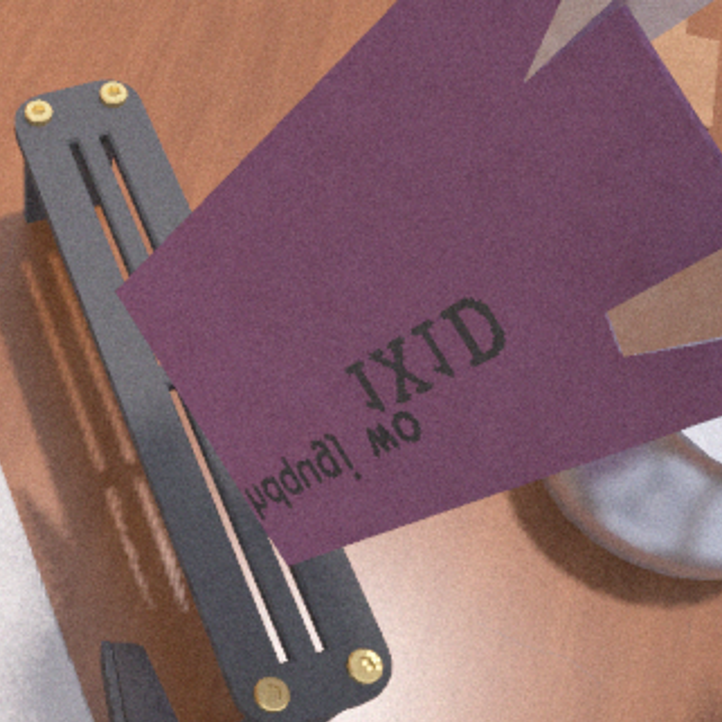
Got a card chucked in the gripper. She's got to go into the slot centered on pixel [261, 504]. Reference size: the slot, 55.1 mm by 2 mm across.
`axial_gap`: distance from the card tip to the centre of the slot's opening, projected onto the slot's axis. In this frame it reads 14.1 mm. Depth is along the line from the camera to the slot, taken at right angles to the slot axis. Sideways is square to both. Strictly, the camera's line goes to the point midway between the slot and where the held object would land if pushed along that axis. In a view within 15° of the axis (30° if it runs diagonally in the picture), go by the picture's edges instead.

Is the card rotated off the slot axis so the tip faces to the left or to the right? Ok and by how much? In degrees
Left, 21.3 degrees
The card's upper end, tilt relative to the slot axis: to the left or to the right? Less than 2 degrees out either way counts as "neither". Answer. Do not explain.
Right
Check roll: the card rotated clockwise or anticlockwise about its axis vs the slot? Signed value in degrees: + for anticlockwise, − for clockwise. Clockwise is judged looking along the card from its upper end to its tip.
18.6
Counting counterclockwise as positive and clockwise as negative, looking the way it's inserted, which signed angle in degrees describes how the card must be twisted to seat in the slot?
-18.6°
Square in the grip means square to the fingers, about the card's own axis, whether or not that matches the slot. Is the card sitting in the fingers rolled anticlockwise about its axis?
Yes
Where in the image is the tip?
(202, 427)
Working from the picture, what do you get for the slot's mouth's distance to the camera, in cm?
18.7 cm
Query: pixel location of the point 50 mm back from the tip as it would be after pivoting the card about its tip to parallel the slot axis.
(272, 235)
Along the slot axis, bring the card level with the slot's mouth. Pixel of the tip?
(188, 464)
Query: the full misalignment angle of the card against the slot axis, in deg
21.5 degrees
